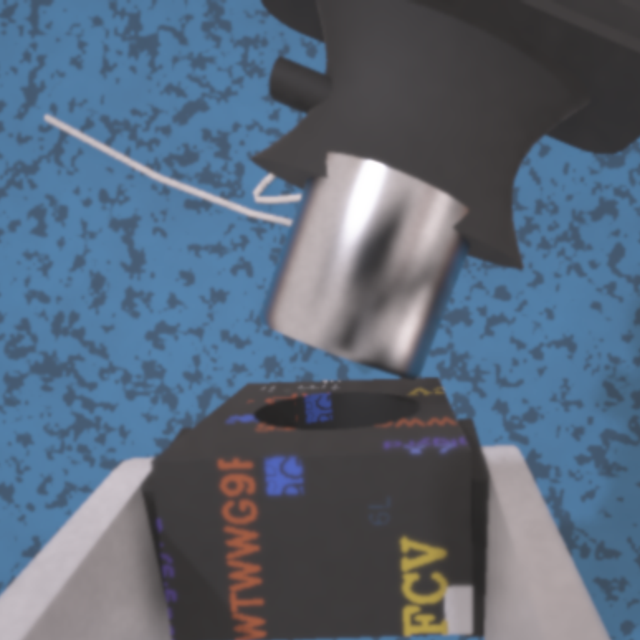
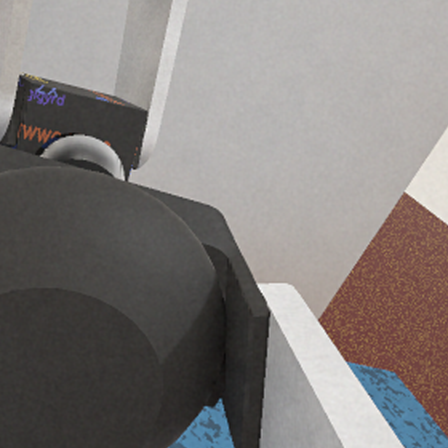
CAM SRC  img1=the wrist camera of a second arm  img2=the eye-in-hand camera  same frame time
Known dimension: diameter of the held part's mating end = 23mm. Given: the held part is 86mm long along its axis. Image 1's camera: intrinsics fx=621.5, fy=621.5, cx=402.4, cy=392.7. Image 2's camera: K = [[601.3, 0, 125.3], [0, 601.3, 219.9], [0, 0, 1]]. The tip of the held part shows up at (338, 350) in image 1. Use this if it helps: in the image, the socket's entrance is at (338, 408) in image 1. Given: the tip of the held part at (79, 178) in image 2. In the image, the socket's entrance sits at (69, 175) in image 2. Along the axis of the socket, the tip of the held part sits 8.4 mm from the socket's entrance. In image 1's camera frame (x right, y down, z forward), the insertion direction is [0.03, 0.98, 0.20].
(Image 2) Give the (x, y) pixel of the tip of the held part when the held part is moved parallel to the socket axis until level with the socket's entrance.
(68, 168)

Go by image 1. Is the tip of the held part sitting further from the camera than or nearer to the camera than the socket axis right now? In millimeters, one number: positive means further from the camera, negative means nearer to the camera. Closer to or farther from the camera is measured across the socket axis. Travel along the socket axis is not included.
-1.9

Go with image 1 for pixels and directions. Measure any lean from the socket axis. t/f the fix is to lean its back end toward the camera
true

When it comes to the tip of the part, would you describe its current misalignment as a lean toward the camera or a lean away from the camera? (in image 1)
Toward

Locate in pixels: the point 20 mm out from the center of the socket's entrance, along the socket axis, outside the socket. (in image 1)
(331, 263)

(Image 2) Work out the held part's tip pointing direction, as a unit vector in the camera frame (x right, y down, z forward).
[-0.02, -0.37, 0.93]

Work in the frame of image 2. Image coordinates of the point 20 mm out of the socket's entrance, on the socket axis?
(97, 199)

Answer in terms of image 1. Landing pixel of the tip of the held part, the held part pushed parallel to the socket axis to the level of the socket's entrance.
(342, 411)

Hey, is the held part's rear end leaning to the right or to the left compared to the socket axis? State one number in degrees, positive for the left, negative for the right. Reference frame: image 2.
23

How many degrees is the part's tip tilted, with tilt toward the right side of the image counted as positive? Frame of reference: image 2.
23°
